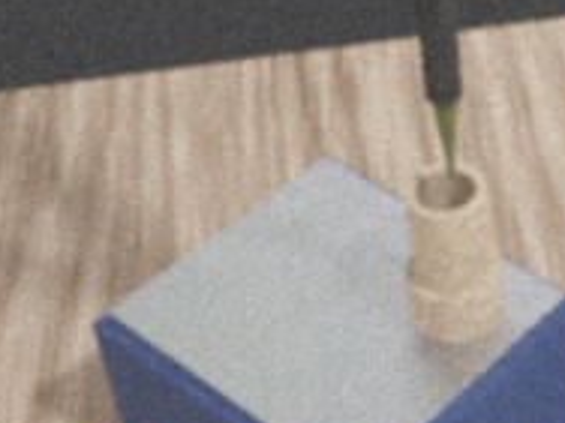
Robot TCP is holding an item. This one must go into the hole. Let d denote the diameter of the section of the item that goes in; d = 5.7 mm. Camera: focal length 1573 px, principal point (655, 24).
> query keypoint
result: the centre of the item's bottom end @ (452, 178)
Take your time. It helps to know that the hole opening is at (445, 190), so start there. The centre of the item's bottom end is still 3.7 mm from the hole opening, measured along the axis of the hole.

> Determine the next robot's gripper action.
It's lined up and straight, so slide it straight in.

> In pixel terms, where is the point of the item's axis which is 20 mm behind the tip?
(445, 106)

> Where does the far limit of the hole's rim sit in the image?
(443, 169)

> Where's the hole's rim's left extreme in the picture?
(413, 193)

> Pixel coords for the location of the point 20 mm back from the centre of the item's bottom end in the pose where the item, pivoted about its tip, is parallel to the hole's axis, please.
(444, 105)

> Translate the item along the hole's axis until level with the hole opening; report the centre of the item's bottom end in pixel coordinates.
(453, 191)

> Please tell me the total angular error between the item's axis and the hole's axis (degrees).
0.2
